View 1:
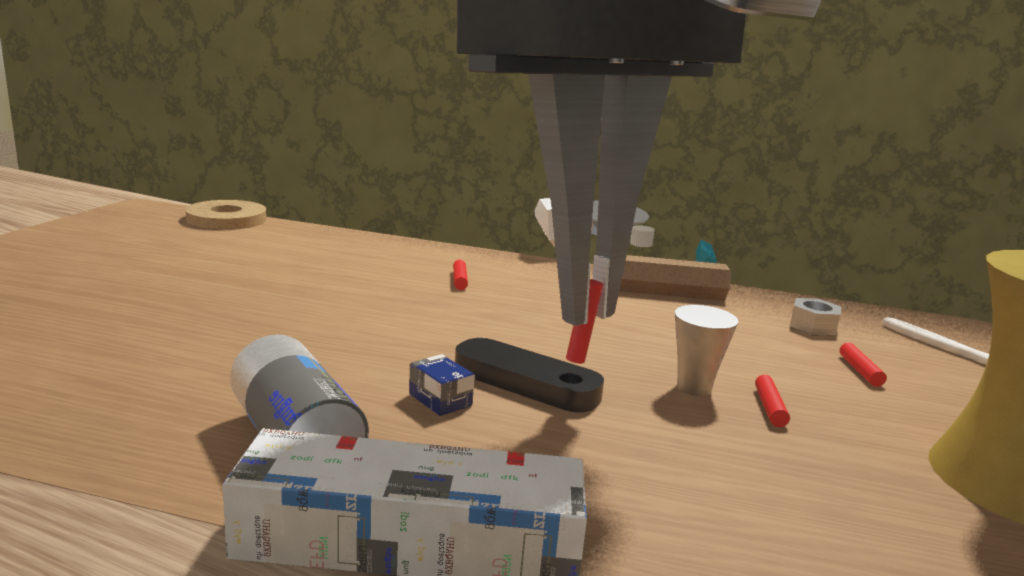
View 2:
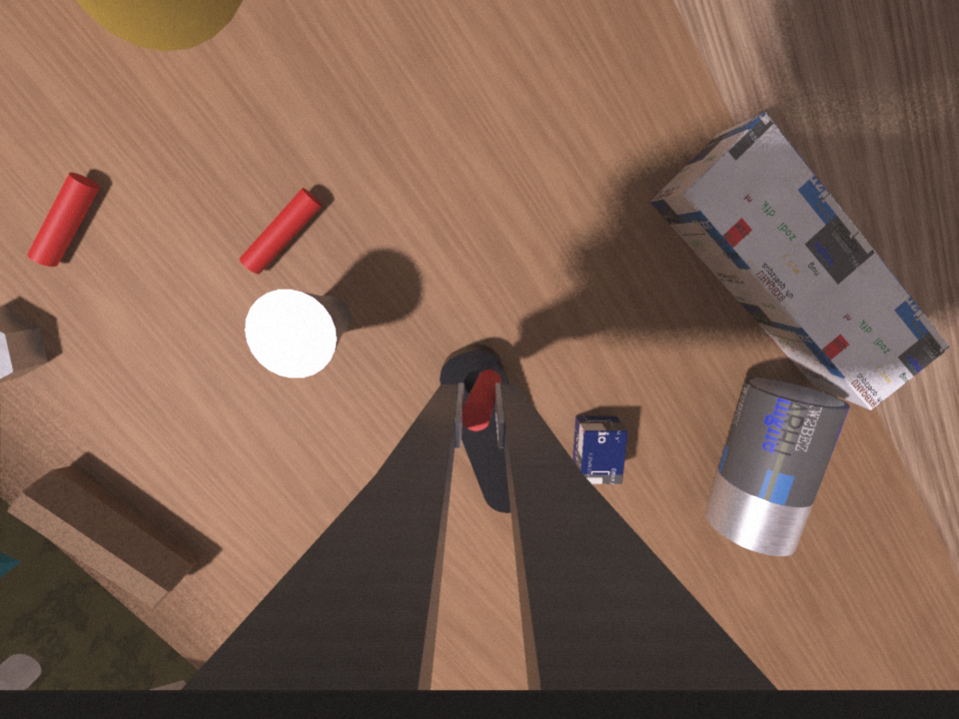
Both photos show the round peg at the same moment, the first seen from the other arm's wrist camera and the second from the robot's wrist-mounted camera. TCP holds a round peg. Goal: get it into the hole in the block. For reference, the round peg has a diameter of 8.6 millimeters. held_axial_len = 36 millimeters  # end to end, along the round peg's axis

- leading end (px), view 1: [575, 359]
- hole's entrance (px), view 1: [570, 378]
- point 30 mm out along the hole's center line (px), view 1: [577, 315]
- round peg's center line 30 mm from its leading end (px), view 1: [590, 294]
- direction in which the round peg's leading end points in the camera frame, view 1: [-0.19, 0.94, 0.27]
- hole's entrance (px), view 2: [478, 384]
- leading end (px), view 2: [489, 381]
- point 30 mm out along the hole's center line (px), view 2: [477, 413]
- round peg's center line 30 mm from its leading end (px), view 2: [477, 409]
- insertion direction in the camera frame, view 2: [0.00, -0.26, 0.97]
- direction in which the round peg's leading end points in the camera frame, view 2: [0.13, -0.23, 0.96]
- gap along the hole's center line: 12.1 mm
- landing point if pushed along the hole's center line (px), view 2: [488, 371]
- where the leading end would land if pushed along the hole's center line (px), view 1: [572, 384]
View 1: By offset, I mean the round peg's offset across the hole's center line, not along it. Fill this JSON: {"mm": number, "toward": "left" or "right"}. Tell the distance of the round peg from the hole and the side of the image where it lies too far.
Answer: {"mm": 1.0, "toward": "right"}
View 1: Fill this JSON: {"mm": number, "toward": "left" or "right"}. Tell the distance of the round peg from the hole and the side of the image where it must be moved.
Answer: {"mm": 1.0, "toward": "left"}
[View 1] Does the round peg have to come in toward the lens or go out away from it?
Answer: out
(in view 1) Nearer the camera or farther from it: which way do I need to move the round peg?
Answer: Farther from it.
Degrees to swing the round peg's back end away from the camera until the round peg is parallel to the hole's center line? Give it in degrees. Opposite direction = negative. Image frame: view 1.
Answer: -4
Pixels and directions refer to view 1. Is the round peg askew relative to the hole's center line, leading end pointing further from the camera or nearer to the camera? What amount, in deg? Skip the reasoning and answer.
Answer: nearer, 4°
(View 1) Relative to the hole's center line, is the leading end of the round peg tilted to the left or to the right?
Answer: left
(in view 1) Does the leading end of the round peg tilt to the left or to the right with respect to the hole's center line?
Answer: left
